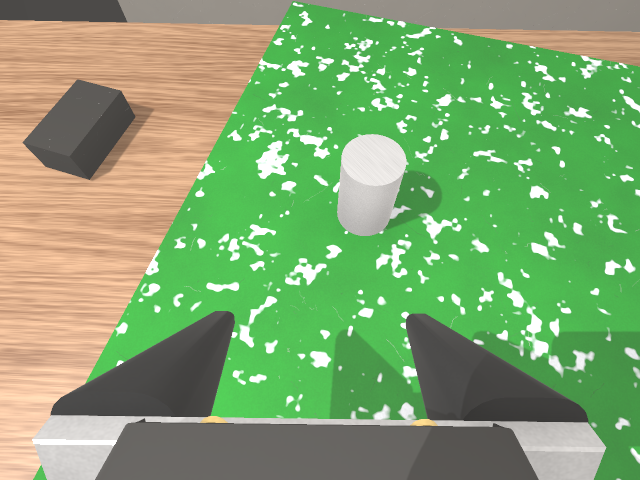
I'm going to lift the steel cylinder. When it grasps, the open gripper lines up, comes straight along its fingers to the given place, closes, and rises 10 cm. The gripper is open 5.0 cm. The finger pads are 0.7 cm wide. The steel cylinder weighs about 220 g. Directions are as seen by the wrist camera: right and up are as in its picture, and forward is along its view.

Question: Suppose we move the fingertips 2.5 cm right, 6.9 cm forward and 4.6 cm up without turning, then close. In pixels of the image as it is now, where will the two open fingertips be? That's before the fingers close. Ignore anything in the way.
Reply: [320, 191] and [428, 192]

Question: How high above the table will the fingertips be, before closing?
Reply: 2.8 cm

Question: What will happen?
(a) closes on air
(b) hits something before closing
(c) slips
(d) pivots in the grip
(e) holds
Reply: e

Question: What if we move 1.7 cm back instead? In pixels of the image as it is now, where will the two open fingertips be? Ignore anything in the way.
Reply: [219, 333] and [420, 335]

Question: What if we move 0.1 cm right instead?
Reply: [239, 319] and [410, 321]

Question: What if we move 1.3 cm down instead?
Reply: [234, 362] and [405, 364]

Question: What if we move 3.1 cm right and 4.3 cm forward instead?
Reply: [335, 297] and [460, 299]

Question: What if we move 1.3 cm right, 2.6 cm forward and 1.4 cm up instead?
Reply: [286, 266] and [426, 267]

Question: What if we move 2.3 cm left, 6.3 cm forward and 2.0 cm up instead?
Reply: [213, 246] and [324, 248]
